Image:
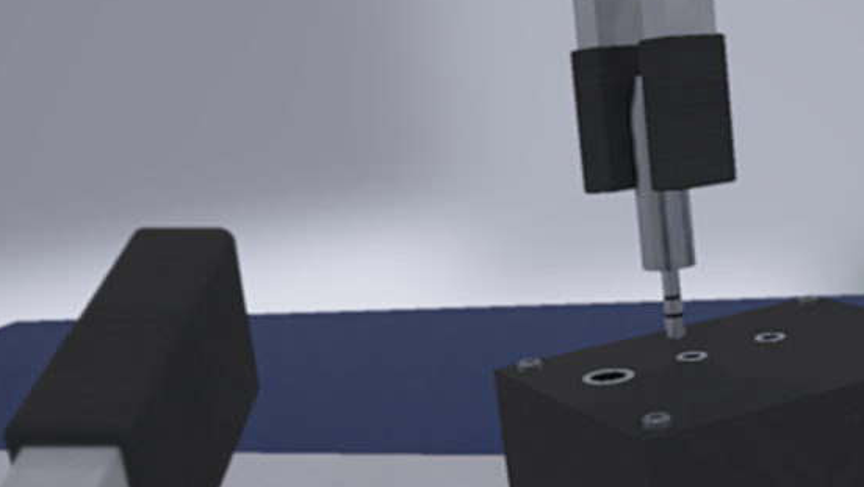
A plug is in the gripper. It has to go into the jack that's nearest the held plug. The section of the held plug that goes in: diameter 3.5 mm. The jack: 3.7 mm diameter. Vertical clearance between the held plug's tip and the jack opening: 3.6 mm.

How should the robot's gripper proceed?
Swing the plug's top 2 degrees towards the camera, pivoting on its tip. Move the plug 2.6 mm right and 1.4 mm towards the camera. Then guide it straight in.
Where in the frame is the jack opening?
[691, 356]
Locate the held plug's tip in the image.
[676, 338]
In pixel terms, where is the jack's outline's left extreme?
[682, 357]
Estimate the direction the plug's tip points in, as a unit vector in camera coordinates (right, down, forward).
[0.11, 0.97, 0.20]
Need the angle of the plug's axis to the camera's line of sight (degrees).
78 degrees
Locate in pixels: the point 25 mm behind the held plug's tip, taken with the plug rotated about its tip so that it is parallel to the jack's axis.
[664, 210]
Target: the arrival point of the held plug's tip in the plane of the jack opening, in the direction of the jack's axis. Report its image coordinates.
[678, 355]
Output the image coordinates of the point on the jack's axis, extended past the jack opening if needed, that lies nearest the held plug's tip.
[690, 338]
